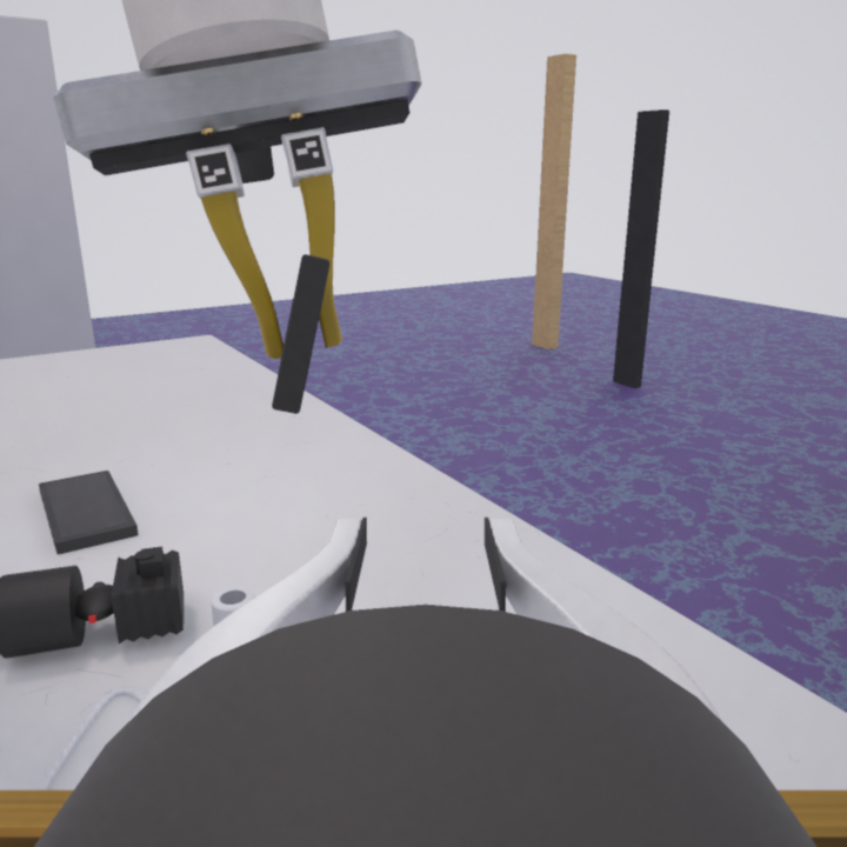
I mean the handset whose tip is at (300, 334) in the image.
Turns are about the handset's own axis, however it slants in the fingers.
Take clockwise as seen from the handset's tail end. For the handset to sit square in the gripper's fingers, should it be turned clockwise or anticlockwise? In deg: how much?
24° clockwise
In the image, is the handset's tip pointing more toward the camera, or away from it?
Toward
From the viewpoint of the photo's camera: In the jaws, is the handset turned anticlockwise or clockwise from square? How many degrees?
24° clockwise
